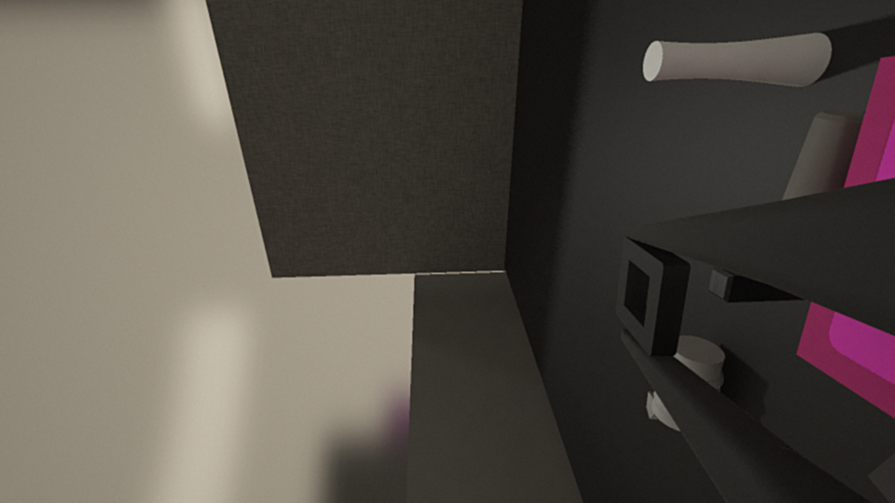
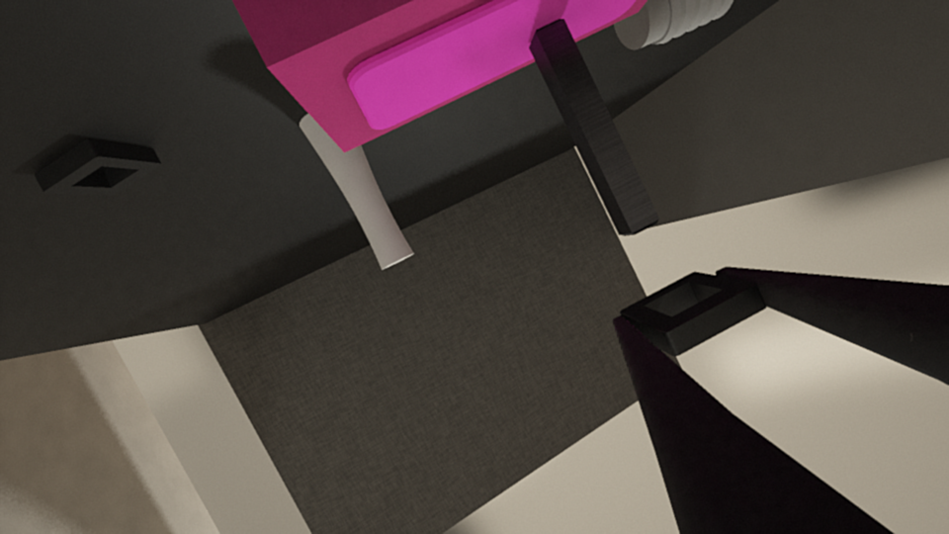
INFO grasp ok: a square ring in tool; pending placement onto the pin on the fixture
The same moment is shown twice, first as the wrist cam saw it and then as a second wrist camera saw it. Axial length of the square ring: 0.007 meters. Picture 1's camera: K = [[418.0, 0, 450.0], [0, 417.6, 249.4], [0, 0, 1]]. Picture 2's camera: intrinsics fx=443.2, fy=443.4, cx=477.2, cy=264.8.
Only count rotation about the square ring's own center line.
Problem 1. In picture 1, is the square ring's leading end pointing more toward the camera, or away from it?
away
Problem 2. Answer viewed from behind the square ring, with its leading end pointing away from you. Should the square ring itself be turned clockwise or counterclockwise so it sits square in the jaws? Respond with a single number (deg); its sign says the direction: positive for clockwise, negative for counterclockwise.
-8
